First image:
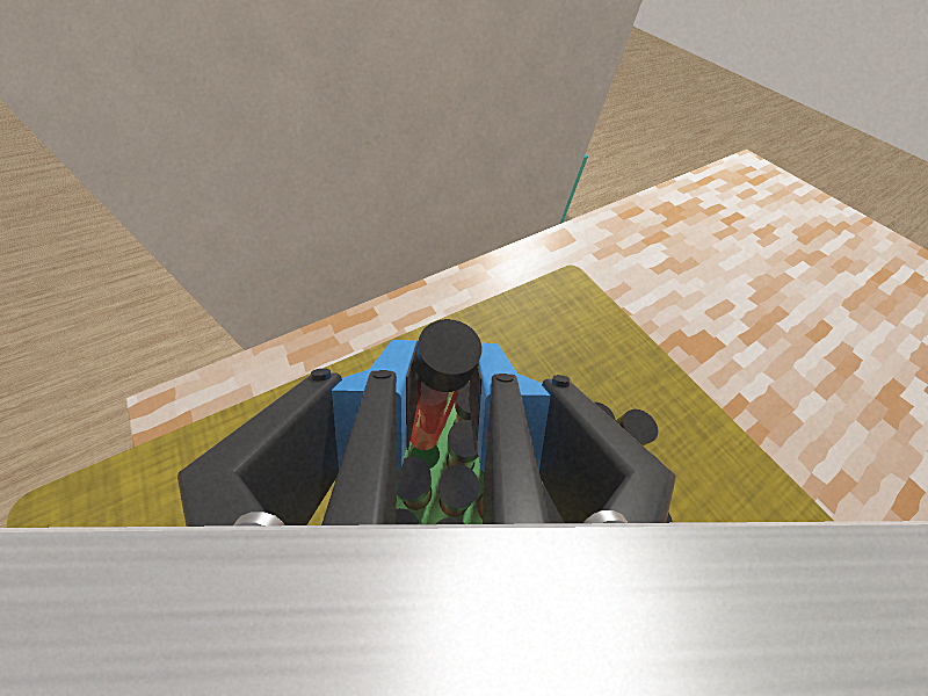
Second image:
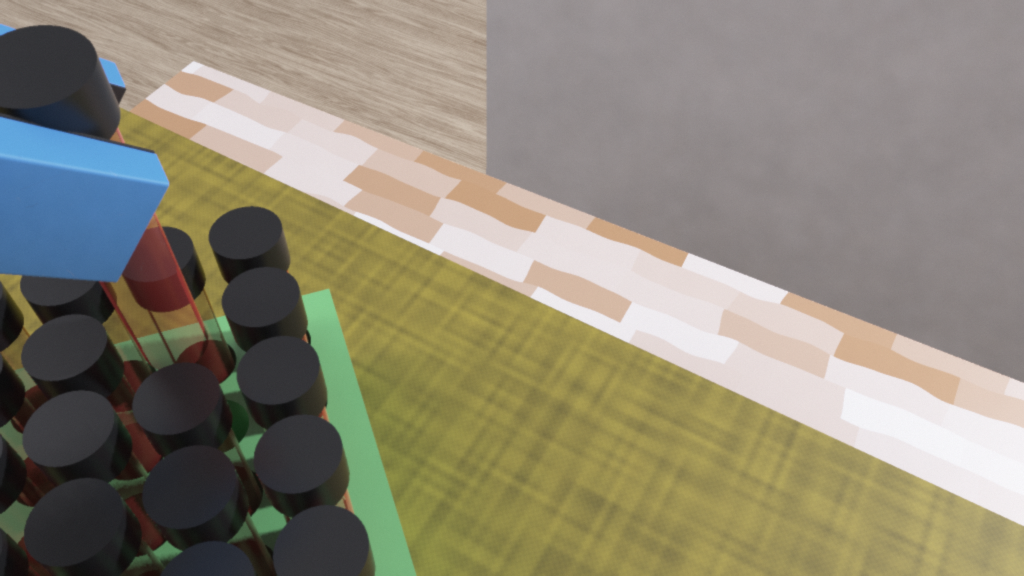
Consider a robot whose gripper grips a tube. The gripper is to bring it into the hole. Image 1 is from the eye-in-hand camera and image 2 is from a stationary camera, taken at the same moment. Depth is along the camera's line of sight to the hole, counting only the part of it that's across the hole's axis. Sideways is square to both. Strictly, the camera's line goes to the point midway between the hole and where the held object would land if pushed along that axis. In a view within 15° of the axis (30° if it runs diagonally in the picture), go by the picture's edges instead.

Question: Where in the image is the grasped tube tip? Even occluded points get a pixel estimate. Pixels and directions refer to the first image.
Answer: x=424, y=435
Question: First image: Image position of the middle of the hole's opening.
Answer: x=425, y=454
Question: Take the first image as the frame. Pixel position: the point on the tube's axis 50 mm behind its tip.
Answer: x=434, y=400
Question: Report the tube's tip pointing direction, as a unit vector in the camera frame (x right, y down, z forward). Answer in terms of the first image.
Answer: [-0.20, 0.51, 0.84]
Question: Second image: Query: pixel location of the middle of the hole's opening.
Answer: x=216, y=426
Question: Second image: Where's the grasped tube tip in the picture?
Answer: x=176, y=344
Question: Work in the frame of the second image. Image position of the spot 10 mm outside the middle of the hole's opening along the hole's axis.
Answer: x=208, y=409
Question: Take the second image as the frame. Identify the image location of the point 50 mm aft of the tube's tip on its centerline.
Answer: x=117, y=228
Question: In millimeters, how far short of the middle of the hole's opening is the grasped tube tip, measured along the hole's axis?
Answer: 44 mm
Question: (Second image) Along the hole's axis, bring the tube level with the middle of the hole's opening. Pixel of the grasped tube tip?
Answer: x=217, y=429
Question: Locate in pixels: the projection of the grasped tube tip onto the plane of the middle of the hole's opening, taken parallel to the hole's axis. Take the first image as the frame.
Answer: x=426, y=455
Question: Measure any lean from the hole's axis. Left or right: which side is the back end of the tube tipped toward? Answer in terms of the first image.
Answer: Right
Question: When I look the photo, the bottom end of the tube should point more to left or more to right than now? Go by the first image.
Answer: right
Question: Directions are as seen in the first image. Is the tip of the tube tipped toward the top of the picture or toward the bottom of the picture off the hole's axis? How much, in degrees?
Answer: 0 degrees
